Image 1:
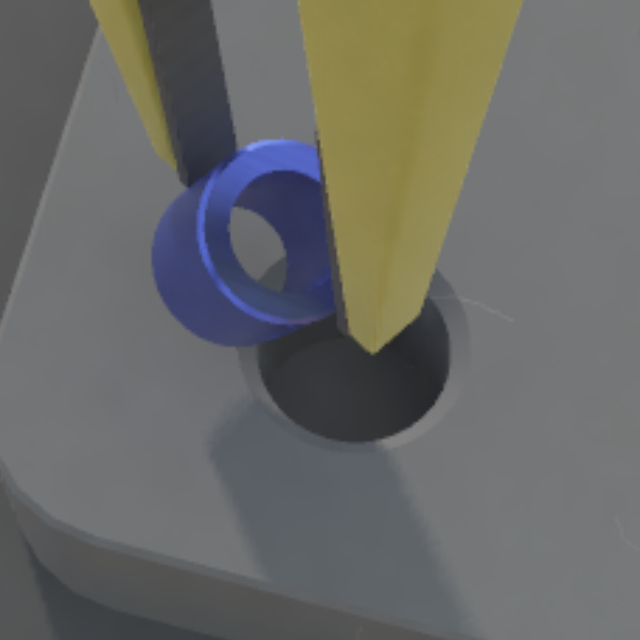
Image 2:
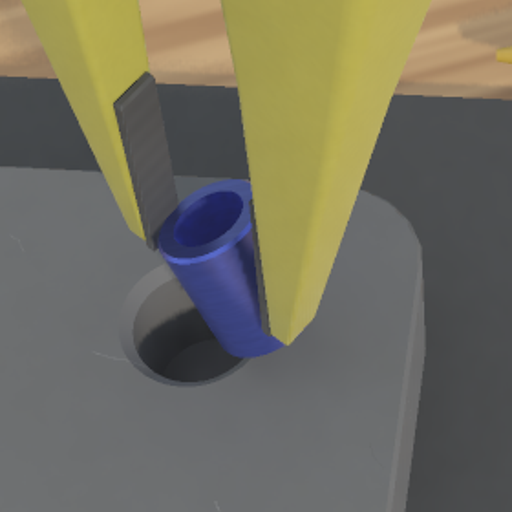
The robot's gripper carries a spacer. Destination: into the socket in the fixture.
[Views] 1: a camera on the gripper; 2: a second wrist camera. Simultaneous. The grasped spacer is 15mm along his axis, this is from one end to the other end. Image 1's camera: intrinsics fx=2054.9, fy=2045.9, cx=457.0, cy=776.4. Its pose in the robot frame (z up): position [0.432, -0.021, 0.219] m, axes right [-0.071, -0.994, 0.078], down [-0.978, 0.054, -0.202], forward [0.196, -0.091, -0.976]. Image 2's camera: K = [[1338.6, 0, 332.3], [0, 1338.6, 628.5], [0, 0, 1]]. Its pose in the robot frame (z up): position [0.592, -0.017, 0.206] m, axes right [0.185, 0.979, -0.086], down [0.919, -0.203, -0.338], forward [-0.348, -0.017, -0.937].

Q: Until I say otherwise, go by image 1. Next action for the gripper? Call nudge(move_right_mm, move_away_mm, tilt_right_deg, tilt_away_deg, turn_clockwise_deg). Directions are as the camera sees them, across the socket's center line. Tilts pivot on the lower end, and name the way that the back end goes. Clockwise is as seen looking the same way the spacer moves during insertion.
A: nudge(9.3, -4.3, -16, 17, 0)
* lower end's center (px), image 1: (233, 262)
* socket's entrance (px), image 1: (354, 343)
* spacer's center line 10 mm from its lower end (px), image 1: (269, 242)
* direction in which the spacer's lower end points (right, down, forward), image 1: [-0.35, -0.09, 0.93]
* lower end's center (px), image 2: (267, 316)
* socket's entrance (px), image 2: (192, 320)
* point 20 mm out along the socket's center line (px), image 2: (158, 216)
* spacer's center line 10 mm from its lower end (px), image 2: (228, 252)
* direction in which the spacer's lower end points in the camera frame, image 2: [0.39, 0.53, 0.75]
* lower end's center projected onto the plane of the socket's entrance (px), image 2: (272, 338)
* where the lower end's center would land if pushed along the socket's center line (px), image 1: (235, 290)
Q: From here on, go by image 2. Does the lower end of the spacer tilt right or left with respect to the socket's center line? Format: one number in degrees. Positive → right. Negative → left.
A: 14
